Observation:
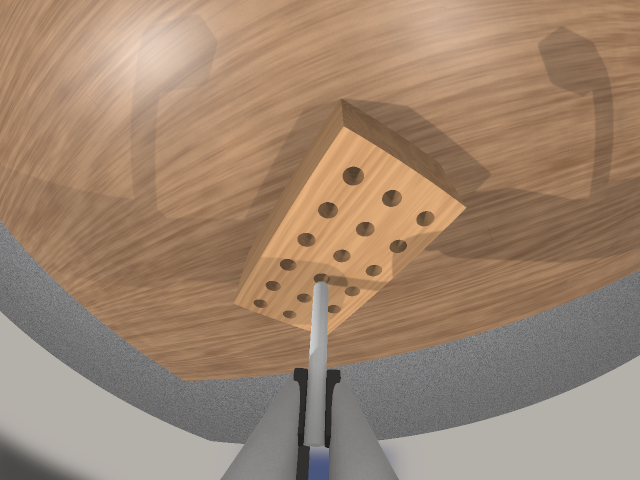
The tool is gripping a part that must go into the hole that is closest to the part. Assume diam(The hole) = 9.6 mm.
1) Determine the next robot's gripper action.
It's lined up and straight, so push it straight in.
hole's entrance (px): (321, 278)
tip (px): (321, 283)
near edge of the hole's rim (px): (321, 273)
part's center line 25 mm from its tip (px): (319, 318)
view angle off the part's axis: 49 degrees
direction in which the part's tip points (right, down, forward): [0.03, -0.67, 0.74]
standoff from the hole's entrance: 3 mm
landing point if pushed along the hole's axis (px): (321, 278)
